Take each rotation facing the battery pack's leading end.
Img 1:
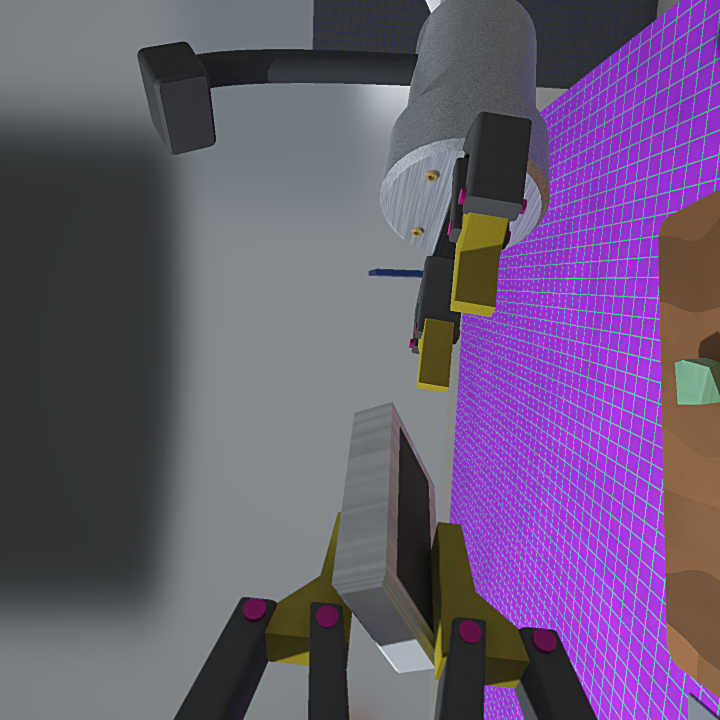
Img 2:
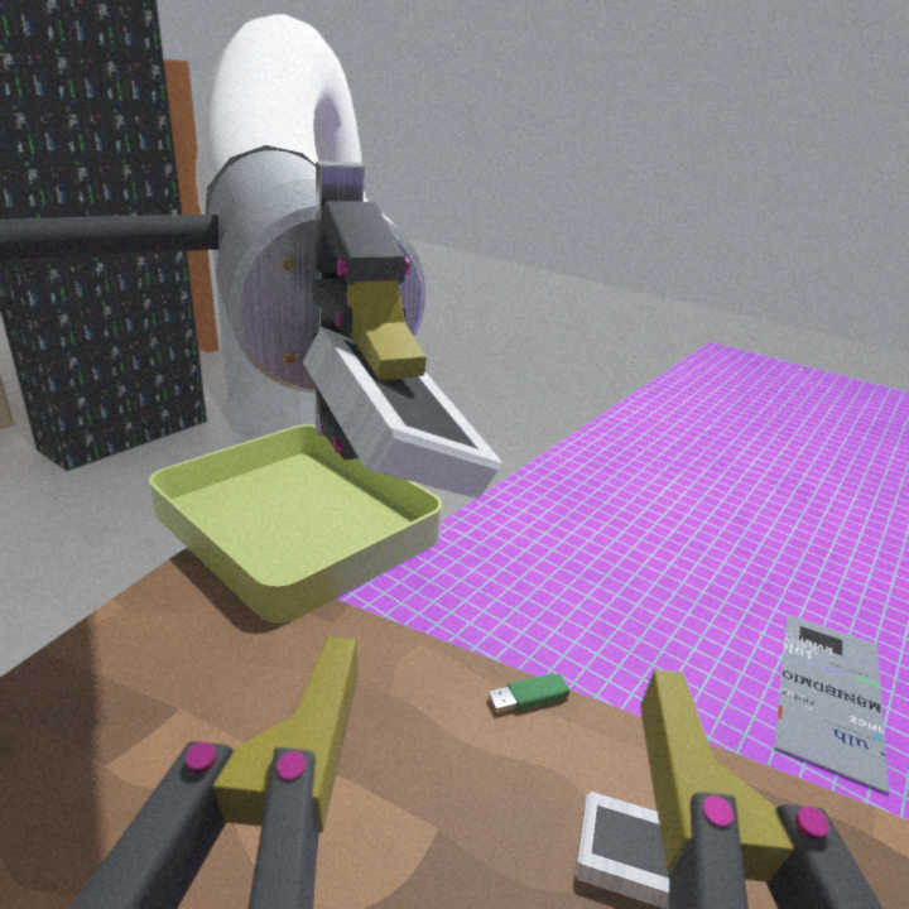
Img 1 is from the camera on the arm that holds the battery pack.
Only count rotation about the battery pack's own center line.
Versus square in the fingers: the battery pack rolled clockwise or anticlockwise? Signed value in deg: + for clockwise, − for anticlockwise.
27
